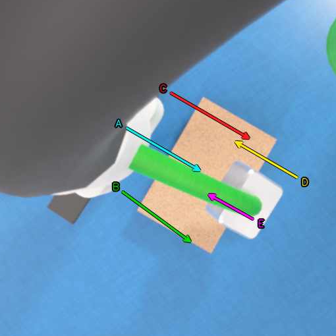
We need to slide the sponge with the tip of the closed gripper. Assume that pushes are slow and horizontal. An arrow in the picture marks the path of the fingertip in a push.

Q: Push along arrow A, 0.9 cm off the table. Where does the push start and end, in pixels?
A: From (126, 128) to (199, 170)

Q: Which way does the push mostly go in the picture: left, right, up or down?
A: right

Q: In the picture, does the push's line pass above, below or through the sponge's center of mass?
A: Through it

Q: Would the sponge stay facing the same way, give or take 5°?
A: Yes
